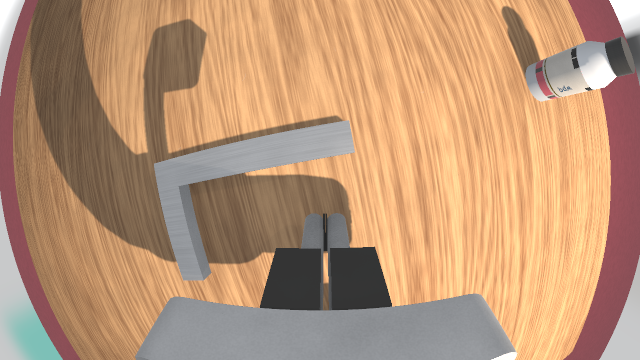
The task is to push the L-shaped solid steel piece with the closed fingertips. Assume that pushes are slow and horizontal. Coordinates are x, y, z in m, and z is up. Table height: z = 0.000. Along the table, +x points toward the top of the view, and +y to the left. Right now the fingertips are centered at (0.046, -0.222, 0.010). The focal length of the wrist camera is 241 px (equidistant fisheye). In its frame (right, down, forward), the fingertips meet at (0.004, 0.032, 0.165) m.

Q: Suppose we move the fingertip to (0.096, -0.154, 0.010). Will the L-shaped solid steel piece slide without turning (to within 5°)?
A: No

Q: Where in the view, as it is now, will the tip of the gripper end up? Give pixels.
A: (230, 154)

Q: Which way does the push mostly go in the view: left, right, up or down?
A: left

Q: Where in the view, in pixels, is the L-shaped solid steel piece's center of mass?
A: (220, 185)

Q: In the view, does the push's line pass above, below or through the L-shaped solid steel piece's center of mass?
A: Above it

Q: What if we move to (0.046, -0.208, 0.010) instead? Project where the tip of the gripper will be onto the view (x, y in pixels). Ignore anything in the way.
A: (306, 226)
